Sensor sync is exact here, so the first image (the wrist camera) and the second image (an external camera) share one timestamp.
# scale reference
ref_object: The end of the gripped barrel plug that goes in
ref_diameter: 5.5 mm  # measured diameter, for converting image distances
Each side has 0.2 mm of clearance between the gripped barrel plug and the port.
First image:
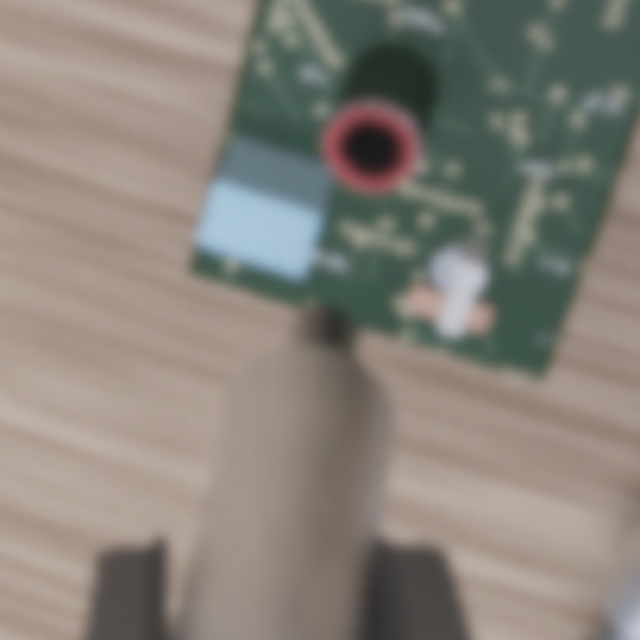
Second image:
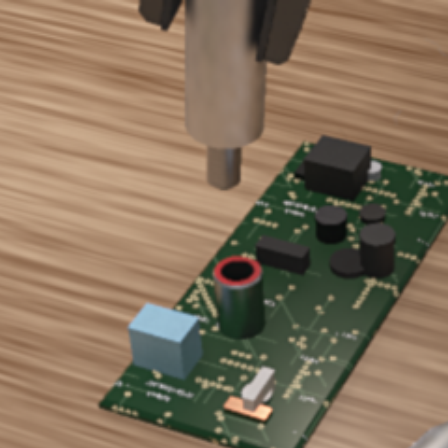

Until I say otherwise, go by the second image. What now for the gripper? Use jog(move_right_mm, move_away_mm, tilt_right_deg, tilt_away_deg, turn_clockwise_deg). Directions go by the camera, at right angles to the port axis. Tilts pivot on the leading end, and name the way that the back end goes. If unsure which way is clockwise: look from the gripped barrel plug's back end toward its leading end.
jog(1.1, 3.9, -5, 2, 0)
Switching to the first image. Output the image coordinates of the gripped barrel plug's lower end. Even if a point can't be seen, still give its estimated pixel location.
[325, 329]
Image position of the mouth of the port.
[371, 149]
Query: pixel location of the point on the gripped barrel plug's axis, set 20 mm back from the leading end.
[297, 493]
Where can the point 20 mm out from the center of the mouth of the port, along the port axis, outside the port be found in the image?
[328, 275]
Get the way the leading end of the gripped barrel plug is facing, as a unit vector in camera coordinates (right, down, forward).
[0.17, -0.39, 0.91]
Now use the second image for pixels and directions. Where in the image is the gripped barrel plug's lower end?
[223, 182]
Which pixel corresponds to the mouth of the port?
[237, 271]
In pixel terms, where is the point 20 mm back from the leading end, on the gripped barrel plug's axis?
[225, 74]
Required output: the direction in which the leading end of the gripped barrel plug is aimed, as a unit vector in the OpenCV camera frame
[-0.06, 0.68, 0.73]
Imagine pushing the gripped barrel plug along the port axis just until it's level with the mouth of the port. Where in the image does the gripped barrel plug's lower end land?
[232, 286]
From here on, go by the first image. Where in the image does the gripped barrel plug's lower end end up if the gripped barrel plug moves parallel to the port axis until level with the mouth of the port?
[371, 191]
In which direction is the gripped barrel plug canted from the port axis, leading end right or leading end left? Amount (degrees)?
left, 5°
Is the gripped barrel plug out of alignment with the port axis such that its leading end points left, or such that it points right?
left
